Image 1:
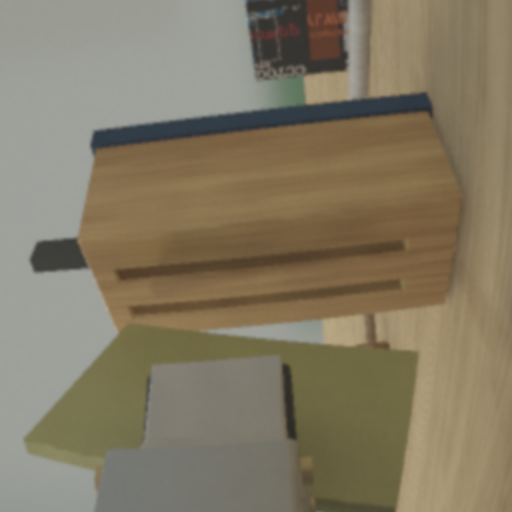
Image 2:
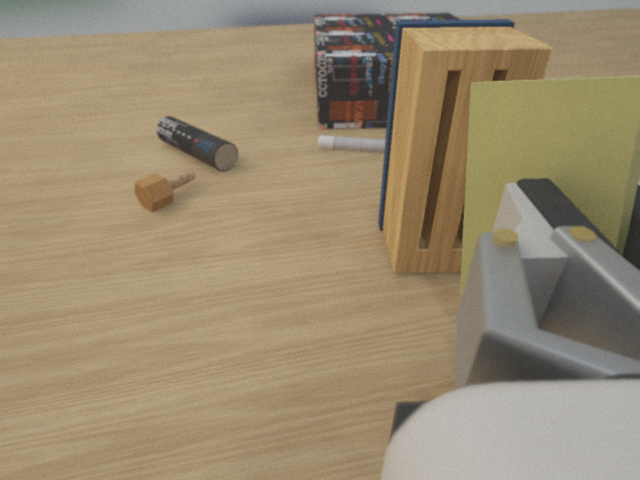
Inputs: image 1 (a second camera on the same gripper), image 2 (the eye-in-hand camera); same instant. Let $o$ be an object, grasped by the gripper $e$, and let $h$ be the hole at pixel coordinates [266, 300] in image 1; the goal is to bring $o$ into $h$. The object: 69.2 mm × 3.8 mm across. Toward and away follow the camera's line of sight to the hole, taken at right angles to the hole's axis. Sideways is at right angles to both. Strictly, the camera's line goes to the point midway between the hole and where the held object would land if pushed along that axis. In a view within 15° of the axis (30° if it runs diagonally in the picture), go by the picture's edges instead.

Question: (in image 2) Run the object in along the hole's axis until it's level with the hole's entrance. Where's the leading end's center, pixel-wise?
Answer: [453, 171]
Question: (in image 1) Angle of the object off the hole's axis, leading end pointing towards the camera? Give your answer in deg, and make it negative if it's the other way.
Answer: -24
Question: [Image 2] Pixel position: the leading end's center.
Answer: [469, 196]
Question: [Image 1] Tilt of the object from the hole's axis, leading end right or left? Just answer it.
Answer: right
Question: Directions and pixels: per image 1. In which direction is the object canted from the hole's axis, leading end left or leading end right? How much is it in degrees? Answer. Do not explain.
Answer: 17° right
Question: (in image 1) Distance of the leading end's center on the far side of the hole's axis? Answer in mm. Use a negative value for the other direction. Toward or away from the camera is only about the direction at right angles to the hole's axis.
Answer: -5.8
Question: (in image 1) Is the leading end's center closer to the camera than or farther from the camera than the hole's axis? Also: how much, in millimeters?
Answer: 5.8 mm closer
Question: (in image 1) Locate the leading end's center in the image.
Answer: [266, 345]
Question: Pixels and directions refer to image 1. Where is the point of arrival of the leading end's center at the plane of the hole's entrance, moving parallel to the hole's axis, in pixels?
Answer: [262, 286]
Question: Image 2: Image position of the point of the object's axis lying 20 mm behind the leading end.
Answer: [520, 211]
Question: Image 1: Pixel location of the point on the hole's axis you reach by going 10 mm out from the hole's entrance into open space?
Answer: [268, 332]
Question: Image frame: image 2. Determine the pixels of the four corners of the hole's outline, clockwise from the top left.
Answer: [448, 71], [462, 71], [428, 249], [418, 249]
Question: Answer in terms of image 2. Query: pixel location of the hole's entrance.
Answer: [437, 172]
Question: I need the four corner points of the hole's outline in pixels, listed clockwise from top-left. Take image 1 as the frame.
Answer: [129, 307], [403, 280], [402, 290], [133, 317]
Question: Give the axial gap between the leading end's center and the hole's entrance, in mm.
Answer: 17.5
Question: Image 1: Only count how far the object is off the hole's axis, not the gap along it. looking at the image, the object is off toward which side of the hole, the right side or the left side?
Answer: the left side
